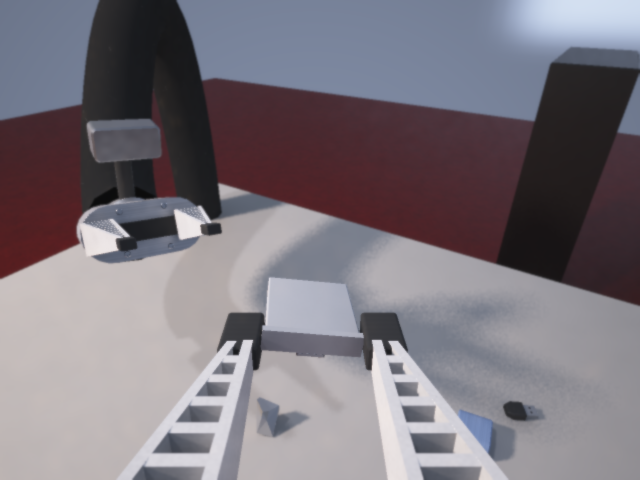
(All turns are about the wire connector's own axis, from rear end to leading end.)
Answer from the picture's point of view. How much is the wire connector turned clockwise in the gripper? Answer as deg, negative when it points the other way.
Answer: 8
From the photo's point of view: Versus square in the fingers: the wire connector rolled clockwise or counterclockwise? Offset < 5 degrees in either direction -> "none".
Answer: Clockwise
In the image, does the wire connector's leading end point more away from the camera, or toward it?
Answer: Away
